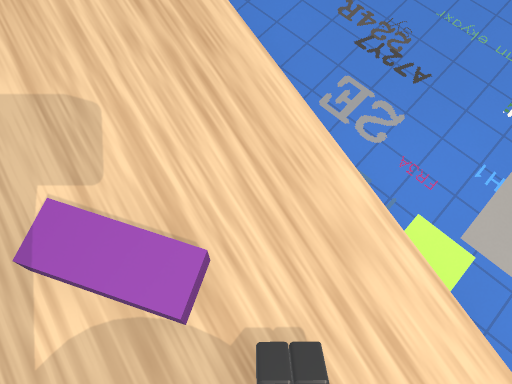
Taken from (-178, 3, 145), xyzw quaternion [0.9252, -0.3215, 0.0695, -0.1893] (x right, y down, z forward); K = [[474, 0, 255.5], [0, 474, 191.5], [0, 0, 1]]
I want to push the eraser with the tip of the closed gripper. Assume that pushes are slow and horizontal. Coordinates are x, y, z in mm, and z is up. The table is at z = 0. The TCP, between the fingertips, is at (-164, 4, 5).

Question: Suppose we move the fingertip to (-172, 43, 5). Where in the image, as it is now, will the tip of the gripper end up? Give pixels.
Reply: (182, 267)

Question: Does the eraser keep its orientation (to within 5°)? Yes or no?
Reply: No
